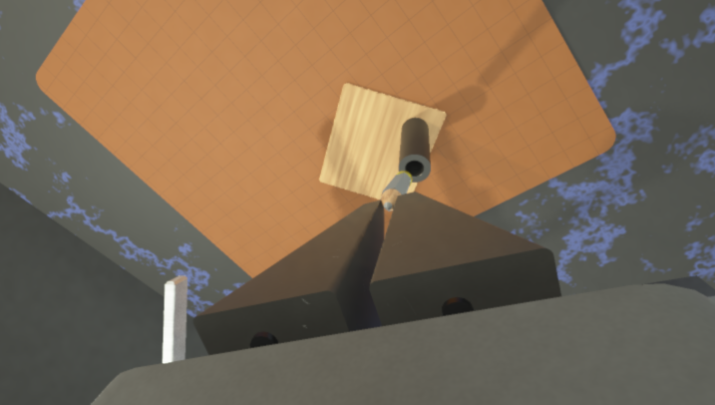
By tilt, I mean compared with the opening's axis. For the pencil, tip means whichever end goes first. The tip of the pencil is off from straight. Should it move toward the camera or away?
toward

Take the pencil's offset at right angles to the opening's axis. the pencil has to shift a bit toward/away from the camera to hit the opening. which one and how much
away, 4 mm

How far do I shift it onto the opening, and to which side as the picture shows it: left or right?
6 mm to the right

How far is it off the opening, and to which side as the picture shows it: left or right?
6 mm to the left

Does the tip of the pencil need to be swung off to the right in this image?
No.

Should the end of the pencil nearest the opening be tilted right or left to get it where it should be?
left
